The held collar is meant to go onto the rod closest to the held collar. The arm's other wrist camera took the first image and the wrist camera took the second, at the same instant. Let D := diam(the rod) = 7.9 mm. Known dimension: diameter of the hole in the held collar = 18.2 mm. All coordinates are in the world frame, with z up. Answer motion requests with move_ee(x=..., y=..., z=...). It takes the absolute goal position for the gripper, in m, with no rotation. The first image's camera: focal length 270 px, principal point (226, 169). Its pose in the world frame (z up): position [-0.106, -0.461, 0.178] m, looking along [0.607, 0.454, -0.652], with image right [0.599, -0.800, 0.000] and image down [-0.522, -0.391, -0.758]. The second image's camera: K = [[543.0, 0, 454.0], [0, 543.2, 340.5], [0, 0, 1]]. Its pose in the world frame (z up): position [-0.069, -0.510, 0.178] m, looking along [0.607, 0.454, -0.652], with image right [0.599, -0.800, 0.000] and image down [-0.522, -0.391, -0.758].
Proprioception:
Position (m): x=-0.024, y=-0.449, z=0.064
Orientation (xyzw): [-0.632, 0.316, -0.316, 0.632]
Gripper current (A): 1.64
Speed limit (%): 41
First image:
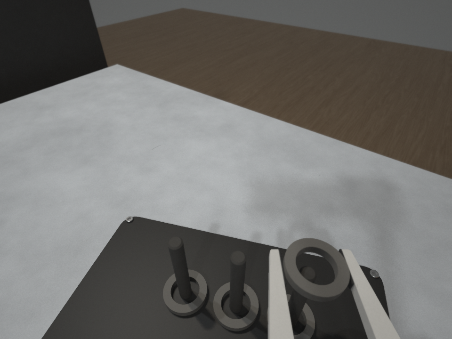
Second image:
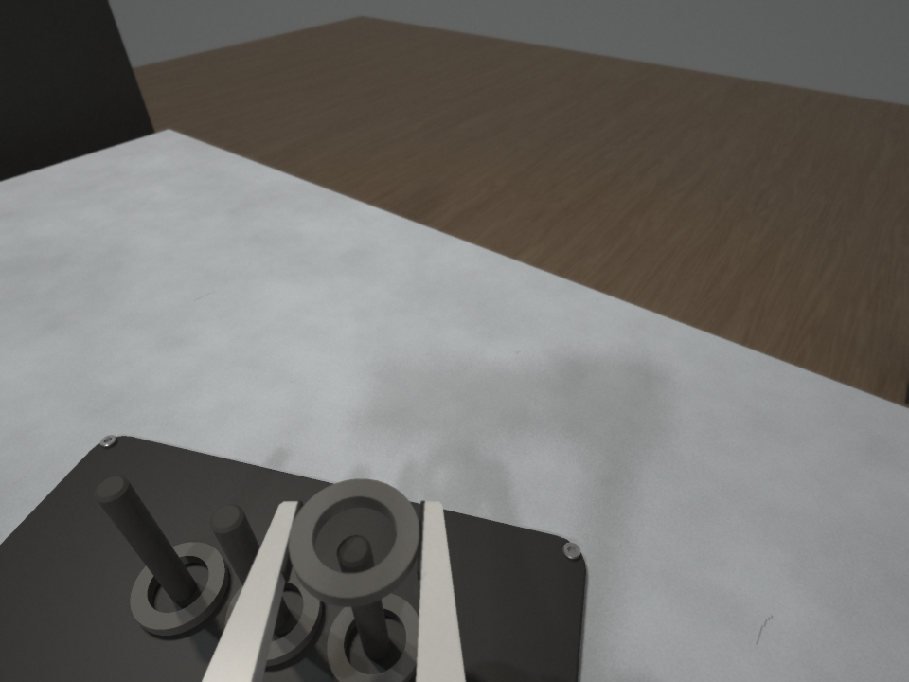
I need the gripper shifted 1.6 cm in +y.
move_ee(x=-0.024, y=-0.433, z=0.064)
